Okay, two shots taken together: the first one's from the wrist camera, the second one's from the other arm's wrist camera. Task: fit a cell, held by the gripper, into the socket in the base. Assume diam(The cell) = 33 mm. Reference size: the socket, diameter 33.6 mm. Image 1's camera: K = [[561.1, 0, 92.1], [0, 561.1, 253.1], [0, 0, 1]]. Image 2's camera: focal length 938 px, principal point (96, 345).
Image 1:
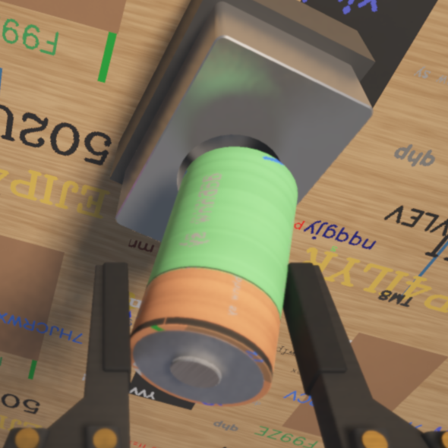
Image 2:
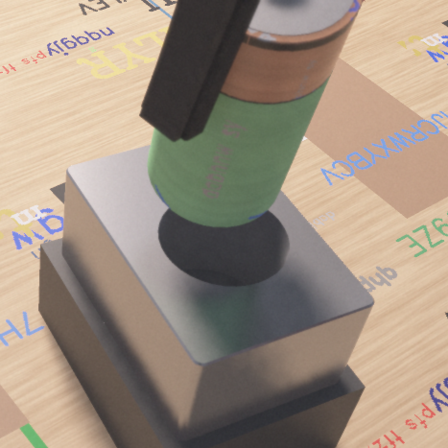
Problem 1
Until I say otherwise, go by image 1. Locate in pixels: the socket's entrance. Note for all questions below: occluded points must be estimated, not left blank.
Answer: (229, 181)
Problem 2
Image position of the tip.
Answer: (238, 191)
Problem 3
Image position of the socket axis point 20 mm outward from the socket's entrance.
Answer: (231, 217)
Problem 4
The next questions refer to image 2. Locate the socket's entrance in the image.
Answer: (223, 237)
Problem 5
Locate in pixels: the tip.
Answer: (214, 170)
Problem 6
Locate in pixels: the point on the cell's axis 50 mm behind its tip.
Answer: (263, 17)
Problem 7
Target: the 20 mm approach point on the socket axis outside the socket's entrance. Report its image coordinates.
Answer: (238, 177)
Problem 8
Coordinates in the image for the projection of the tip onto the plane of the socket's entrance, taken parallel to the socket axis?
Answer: (203, 221)
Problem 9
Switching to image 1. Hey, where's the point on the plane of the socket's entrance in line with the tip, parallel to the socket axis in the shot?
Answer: (236, 162)
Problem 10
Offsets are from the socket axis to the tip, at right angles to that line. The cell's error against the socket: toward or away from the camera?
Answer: Toward
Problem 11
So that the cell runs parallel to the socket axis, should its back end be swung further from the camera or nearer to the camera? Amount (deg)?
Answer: Nearer, 7°
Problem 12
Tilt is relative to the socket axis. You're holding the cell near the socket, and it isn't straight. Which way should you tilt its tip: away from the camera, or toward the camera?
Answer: away
